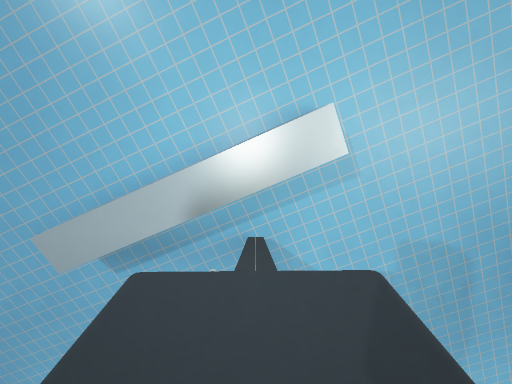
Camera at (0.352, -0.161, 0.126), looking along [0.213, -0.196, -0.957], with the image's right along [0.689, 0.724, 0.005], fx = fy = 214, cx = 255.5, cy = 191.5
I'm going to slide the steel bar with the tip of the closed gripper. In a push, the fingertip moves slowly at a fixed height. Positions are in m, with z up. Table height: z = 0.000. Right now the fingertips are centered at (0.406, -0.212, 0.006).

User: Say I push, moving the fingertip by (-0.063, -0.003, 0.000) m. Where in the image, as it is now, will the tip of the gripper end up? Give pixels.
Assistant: (176, 181)

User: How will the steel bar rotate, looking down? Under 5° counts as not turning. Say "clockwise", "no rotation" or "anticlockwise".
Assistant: no rotation
